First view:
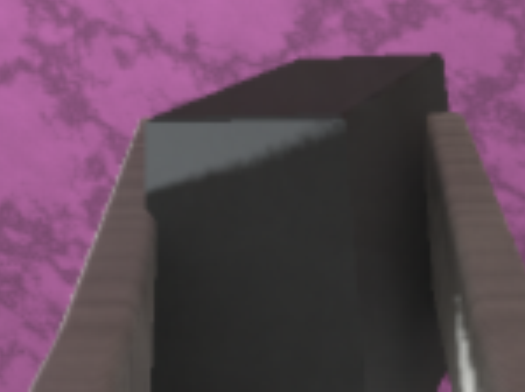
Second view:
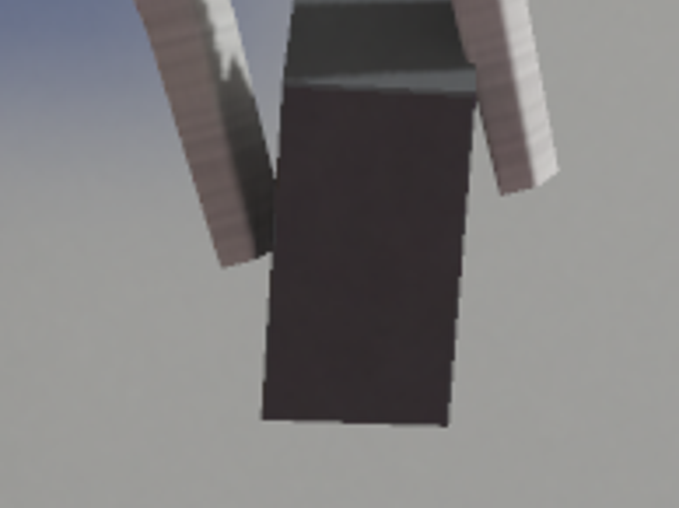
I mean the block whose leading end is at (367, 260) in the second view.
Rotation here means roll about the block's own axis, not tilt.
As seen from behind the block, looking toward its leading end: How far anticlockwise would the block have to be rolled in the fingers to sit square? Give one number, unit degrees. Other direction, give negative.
-21.1
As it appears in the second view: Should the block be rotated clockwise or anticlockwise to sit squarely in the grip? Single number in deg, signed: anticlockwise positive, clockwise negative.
21.1
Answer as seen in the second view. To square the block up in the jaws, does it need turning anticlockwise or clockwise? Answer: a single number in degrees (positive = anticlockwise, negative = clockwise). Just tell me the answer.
21.1
